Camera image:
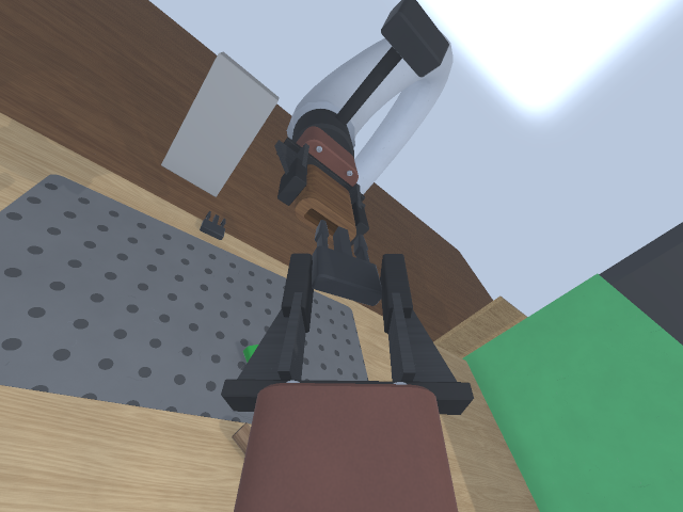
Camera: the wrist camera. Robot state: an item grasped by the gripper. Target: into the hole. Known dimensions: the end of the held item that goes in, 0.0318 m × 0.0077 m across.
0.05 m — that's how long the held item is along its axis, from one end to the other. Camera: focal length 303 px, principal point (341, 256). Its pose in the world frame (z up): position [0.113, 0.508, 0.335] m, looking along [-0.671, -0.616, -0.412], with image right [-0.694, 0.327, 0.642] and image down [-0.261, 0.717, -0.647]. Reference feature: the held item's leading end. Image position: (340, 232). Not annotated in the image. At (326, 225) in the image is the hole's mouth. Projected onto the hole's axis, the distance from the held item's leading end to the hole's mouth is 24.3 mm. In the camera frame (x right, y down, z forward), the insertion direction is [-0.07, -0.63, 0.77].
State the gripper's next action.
Twist the item 13° clockwise, as seen from its rear end. Move the item 8 mm left and 10 mm farther from the camera. Then guide it straight in.
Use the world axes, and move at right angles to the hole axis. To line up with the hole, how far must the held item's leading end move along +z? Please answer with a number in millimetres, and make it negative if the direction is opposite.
-13
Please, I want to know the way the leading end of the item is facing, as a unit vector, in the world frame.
[-0.29, -0.96, 0.04]
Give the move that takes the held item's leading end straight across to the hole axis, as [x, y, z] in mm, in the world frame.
[-1.0, -0.3, -13.1]
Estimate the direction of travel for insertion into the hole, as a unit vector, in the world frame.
[-0.30, -0.95, 0.05]
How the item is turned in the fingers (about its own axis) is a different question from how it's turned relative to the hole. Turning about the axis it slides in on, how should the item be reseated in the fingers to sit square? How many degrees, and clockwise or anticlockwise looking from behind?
28 degrees anticlockwise
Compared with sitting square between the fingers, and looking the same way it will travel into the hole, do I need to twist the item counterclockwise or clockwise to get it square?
counterclockwise
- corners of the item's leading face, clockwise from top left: (321, 219), (363, 235), (357, 244), (315, 229)
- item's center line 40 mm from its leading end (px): (346, 278)
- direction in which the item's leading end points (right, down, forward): [-0.09, -0.63, 0.77]
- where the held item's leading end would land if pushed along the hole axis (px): (337, 211)
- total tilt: 1°
